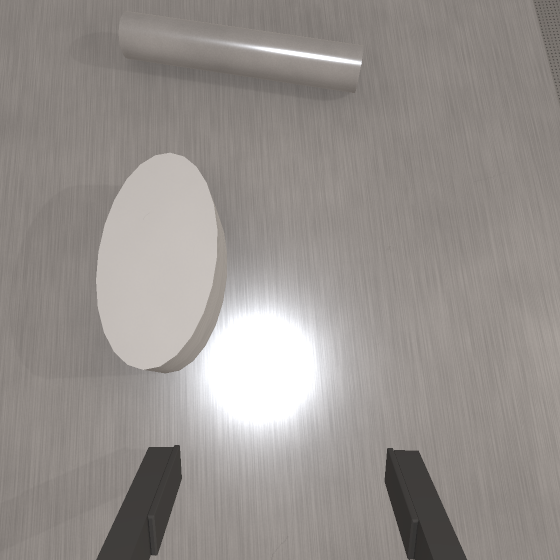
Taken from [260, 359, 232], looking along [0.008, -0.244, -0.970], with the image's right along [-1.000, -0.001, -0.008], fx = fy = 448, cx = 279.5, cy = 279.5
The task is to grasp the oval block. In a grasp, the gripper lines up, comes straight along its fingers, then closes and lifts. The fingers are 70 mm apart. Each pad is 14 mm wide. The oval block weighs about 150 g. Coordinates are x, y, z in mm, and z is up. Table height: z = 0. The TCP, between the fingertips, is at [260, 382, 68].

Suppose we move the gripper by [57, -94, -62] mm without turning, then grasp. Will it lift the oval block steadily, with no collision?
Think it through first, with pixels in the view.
Open fingertips: [109, 255] and [241, 256]
Their height above the table: 5 mm
Way in: clear.
The fingers overlap it by 40 mm from their tips.
Width at the pads: 54 mm
Once gripped, the pads press on it head-on.
Weight: about 150 g
Center of mass: [167, 265]
The pads can hold that.
Answer: Yes.
